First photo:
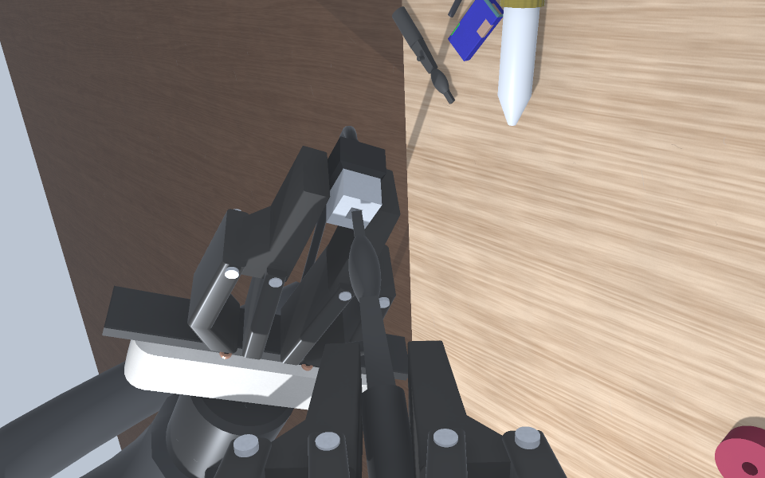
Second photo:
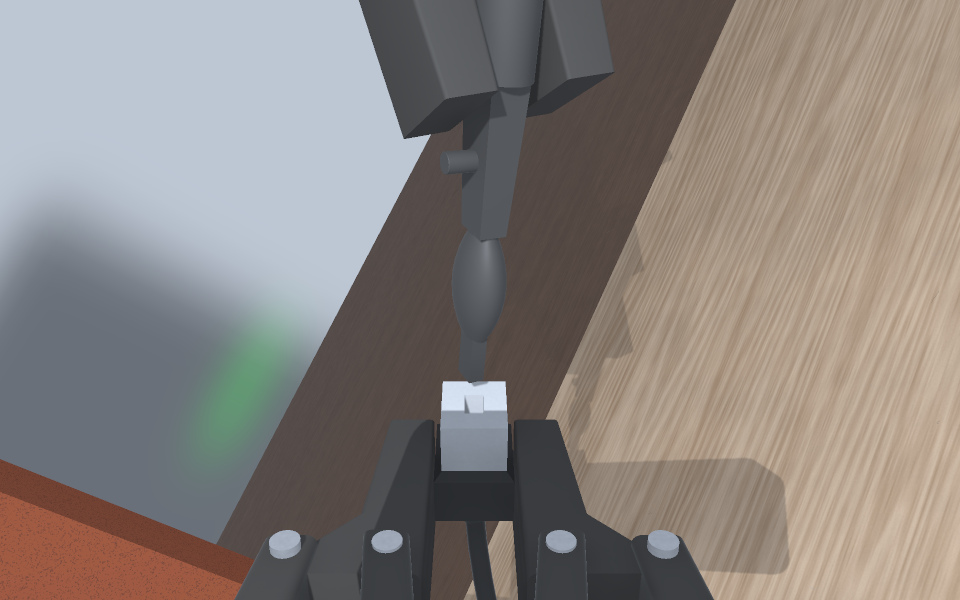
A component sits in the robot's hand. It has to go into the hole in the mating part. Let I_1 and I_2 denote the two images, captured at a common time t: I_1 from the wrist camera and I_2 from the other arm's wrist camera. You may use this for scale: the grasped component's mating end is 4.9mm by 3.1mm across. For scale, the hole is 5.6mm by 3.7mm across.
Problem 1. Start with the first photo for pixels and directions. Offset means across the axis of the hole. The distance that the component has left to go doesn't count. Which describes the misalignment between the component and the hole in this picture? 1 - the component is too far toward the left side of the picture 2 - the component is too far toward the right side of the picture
2
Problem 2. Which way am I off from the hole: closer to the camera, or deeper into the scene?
Closer to the camera.
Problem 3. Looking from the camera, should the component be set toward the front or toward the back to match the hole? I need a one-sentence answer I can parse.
It should be set toward the back.
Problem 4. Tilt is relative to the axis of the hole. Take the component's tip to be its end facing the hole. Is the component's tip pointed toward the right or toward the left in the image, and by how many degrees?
Toward the left, 5°
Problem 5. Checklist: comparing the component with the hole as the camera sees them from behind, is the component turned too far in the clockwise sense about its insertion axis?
No
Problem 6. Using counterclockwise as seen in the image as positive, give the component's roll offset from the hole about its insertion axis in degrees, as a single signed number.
26
